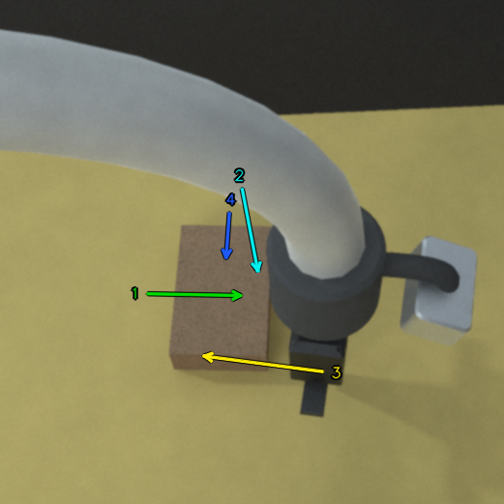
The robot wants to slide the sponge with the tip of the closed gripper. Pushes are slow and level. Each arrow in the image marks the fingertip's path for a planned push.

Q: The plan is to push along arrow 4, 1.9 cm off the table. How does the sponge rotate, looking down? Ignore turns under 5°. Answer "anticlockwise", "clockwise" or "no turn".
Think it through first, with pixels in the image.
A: The push goes from [229, 213] to [226, 257].
In the image, it goes mostly down.
The center of mass is at [223, 296].
The push's line passes through the center of mass.
Pushing down, through the center of mass, slides it with almost no turn.
Answer: no turn
